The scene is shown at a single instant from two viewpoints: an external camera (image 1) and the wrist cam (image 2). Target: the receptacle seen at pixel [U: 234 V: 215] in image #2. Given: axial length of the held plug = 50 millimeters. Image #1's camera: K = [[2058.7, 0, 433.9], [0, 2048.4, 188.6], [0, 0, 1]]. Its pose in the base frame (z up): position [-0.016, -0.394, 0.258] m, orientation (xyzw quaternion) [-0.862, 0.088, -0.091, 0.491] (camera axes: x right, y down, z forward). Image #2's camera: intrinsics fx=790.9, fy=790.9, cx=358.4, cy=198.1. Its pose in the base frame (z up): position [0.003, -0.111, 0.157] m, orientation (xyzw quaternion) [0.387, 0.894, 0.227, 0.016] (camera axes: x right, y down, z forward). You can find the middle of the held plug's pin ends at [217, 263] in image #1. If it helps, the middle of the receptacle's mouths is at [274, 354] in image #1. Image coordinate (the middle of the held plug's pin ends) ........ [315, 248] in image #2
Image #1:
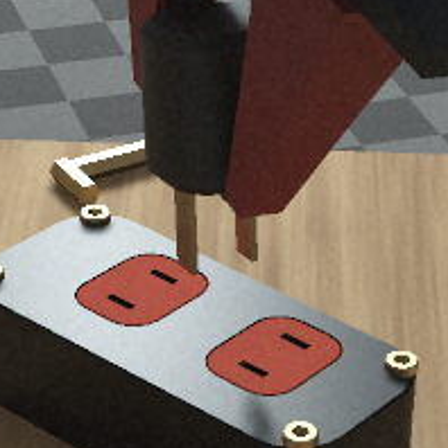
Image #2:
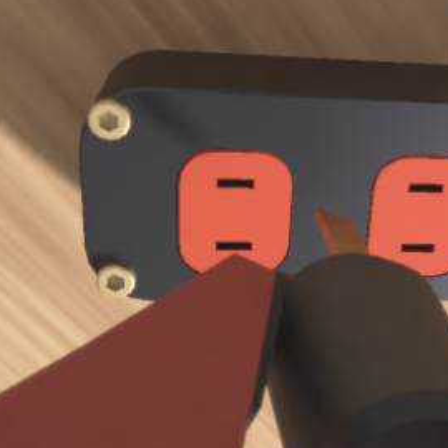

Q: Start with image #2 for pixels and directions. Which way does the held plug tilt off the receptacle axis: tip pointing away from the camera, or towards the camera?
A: Towards
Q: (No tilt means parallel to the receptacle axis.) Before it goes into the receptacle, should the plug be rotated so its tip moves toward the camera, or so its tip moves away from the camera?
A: It should be rotated so its tip moves away from the camera.
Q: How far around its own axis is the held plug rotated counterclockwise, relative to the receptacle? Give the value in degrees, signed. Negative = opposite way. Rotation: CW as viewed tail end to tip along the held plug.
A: -22
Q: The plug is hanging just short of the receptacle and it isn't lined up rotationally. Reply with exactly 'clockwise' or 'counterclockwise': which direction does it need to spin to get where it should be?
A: counterclockwise
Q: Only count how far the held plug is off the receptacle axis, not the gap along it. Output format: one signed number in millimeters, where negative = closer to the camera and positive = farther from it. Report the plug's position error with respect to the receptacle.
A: -1
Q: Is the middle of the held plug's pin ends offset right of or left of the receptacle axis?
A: Right
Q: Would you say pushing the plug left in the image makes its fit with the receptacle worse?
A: No
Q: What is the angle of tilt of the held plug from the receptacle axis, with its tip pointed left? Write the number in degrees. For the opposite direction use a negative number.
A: 7
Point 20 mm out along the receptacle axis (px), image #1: [277, 269]
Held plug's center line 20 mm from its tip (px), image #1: [214, 167]
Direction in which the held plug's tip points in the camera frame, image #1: [-0.01, 0.93, 0.37]
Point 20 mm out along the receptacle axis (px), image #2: [235, 270]
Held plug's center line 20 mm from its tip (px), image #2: [347, 323]
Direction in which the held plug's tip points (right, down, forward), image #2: [-0.27, -0.49, 0.83]
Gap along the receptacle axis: 17 mm
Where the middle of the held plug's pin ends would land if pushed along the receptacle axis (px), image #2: [306, 204]
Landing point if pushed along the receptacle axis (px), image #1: [216, 335]
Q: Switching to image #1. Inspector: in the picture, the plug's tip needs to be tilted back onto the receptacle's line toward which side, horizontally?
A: Left
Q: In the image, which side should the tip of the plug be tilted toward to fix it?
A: Left
